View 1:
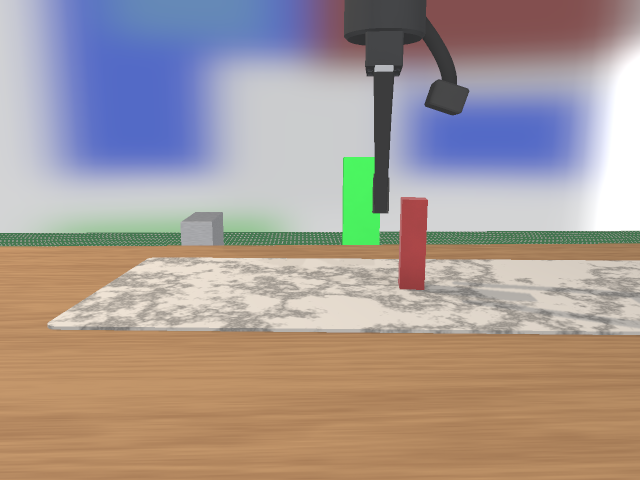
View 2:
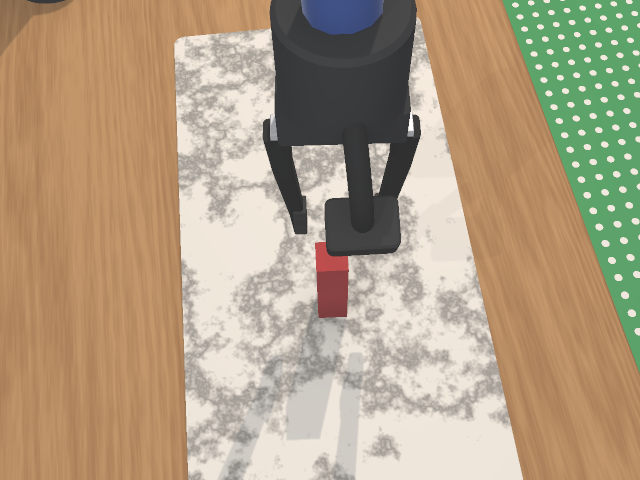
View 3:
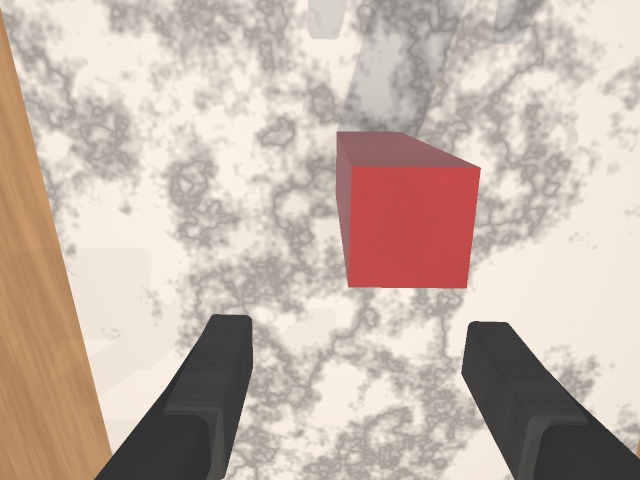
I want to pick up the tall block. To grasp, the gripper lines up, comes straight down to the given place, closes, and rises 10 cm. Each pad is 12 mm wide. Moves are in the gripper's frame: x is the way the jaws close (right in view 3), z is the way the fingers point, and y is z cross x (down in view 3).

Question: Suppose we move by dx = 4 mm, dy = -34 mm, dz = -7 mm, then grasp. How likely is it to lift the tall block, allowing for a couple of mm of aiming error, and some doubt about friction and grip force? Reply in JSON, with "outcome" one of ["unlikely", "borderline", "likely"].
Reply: {"outcome": "likely"}
